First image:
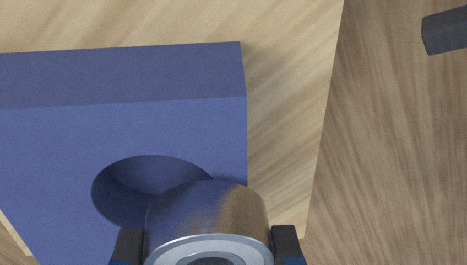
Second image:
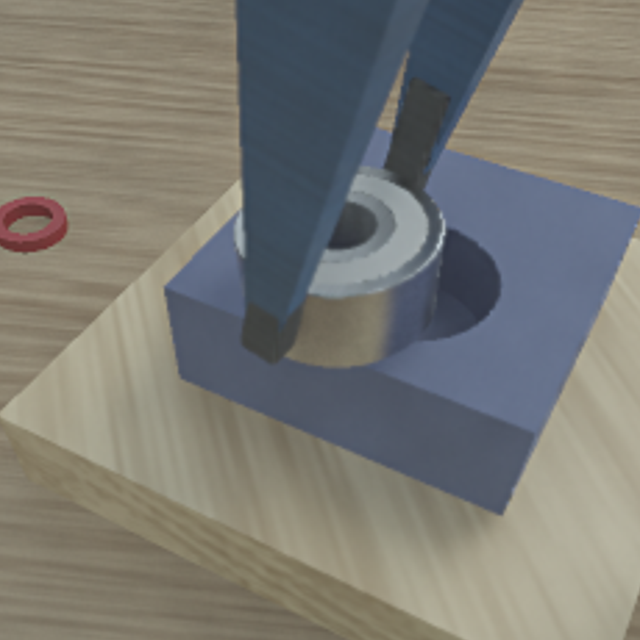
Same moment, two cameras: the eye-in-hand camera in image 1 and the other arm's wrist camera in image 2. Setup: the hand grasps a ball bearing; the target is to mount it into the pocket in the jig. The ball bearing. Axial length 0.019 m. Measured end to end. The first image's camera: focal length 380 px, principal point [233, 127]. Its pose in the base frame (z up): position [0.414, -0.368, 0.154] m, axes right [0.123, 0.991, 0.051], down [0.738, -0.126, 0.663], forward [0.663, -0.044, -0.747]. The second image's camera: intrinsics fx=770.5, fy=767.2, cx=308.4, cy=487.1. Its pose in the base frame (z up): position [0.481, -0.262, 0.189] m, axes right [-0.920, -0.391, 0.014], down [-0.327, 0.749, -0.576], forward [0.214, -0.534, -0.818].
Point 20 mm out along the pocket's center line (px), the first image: [150, 253]

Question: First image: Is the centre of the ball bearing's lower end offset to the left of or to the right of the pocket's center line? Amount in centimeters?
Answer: Right, 1.74 cm

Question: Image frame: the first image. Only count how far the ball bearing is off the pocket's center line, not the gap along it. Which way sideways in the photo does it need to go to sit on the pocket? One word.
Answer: left
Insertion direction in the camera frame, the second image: [-0.01, 0.58, 0.82]
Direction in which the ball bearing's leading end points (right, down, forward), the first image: [-0.09, -0.70, 0.71]

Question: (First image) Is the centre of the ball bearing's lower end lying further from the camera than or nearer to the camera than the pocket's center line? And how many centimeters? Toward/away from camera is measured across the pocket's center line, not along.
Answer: Further, 0.65 cm

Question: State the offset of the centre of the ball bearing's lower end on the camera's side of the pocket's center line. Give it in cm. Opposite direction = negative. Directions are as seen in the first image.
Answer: -0.65
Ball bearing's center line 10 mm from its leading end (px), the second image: [338, 260]
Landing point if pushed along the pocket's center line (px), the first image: [207, 213]
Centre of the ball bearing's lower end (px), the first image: [207, 217]
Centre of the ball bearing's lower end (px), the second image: [339, 297]
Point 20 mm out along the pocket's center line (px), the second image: [417, 198]
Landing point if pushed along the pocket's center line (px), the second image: [339, 303]
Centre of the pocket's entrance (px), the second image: [406, 275]

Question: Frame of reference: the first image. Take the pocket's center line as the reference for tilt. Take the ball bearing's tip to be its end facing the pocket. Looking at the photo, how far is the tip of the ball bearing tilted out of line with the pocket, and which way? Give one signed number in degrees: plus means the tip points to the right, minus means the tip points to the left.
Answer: -3°
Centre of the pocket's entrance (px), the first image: [157, 199]

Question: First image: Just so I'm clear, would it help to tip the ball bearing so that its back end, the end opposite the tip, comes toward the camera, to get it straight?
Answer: Yes
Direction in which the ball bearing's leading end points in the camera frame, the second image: [0.05, 0.57, 0.82]
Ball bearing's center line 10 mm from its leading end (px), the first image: [208, 243]
